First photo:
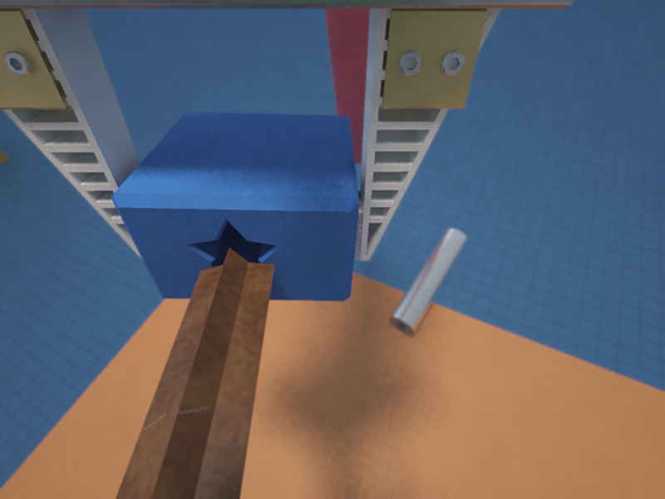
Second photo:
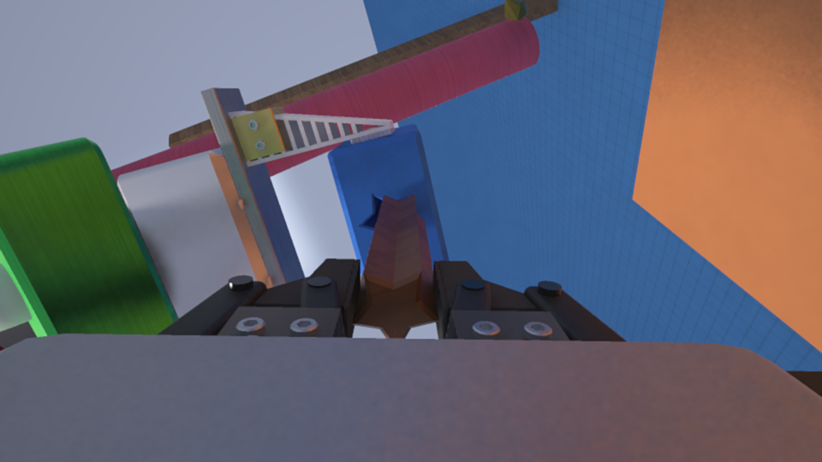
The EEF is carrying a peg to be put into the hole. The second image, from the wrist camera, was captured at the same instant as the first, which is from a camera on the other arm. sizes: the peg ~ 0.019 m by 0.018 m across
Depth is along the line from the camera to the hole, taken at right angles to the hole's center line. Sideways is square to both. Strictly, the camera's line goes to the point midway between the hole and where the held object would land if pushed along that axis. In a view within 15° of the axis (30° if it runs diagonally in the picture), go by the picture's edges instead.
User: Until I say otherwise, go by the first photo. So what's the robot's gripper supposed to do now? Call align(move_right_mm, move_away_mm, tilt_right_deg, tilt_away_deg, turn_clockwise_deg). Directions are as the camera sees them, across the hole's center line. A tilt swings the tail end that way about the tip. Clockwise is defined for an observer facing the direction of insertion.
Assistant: align(-2.7, -4.2, -1, 1, 7)
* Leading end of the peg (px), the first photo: (241, 273)
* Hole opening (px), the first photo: (235, 256)
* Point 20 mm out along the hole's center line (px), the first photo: (214, 323)
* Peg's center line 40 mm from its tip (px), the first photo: (199, 443)
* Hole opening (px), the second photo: (388, 219)
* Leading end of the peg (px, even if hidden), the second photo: (400, 214)
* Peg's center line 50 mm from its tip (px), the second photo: (397, 253)
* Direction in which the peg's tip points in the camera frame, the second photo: [-0.01, -0.25, 0.97]
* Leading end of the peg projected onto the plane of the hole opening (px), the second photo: (400, 213)
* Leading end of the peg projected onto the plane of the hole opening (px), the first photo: (242, 270)
